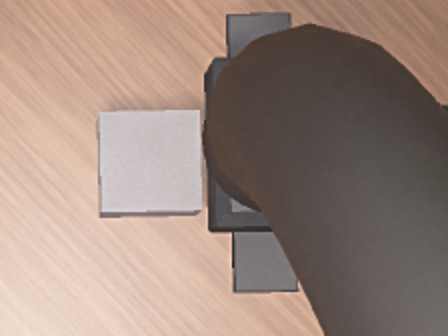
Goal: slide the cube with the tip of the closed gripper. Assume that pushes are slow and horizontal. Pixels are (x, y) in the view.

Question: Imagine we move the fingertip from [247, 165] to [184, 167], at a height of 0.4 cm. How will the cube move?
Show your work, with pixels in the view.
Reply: In the view, it goes mostly left.
The center of mass is at [148, 164].
The push's line passes through the center of mass.
Pushing left, through the center of mass, slides it with almost no turn.
Answer: It slides along with almost no turn.
